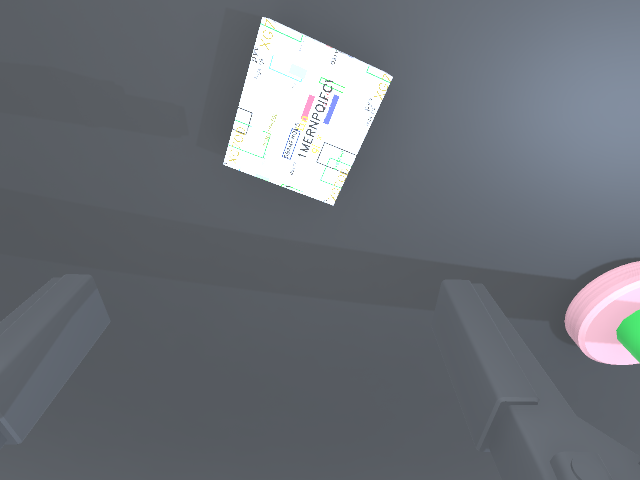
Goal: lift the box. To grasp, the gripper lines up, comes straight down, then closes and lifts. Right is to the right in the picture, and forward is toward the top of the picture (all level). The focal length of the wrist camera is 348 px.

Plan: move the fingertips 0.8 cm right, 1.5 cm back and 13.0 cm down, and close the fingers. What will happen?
It slips out as the fingers close.

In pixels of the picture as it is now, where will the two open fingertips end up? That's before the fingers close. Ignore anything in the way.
[236, 180] and [387, 183]
